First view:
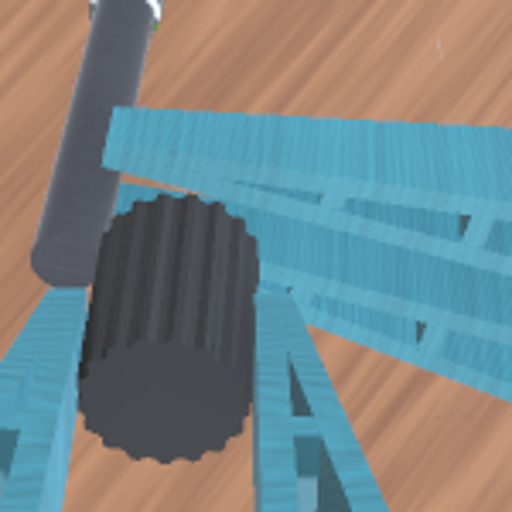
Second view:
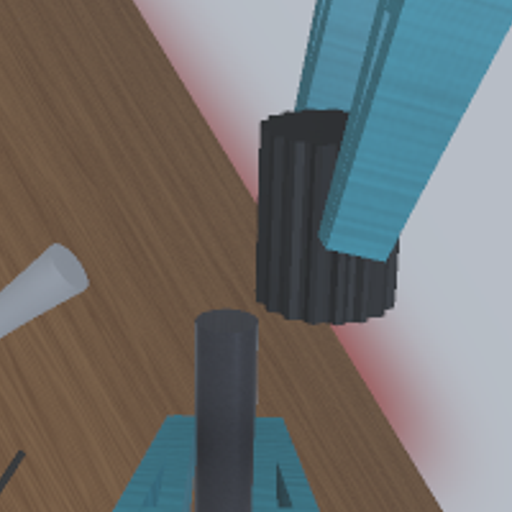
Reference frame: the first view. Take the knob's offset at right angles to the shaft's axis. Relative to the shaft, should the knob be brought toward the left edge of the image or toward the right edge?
It should be brought toward the left edge.
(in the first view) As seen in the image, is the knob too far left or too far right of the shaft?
Too far right
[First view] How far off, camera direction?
11.9 mm too close to the camera.
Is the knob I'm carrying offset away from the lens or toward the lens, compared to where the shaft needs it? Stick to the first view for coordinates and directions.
It's offset toward the lens.
